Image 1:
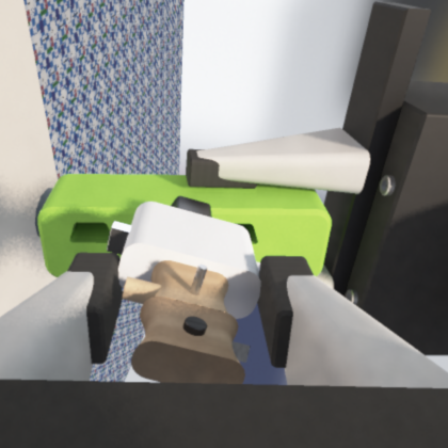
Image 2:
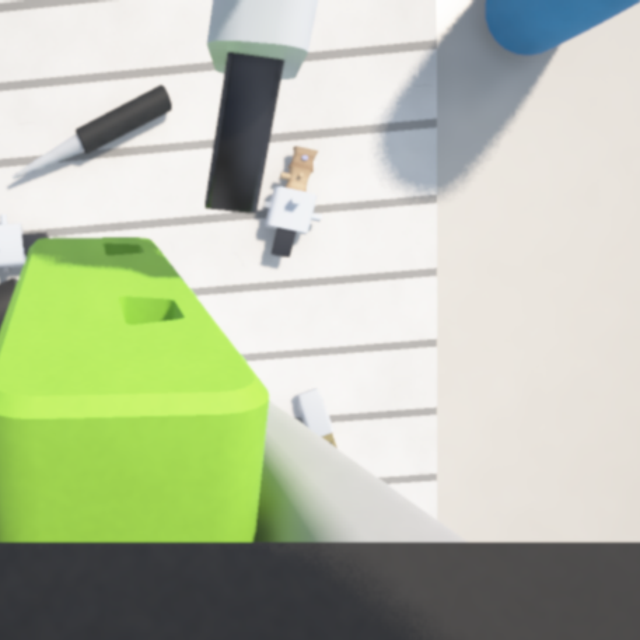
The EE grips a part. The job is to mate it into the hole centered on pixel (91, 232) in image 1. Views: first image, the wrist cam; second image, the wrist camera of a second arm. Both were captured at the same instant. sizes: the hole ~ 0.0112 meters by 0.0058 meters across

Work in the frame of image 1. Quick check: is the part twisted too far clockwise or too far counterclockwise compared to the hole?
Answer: clockwise

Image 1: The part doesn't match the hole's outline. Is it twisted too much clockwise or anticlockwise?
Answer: clockwise

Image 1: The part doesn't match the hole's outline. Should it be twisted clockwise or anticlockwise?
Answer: anticlockwise

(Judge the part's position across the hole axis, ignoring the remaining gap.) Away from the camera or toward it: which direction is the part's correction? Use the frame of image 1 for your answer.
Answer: Away from the camera.

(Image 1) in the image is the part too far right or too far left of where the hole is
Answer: too far right

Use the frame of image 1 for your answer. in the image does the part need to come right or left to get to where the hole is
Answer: left

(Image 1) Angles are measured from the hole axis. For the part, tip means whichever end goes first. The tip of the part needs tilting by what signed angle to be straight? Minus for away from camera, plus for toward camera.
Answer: +6°

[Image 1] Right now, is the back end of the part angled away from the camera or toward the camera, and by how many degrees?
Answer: Toward the camera, 6 degrees

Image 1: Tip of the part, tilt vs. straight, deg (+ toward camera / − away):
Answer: -6°

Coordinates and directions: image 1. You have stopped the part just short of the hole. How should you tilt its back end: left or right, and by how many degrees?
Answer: Right, 2°
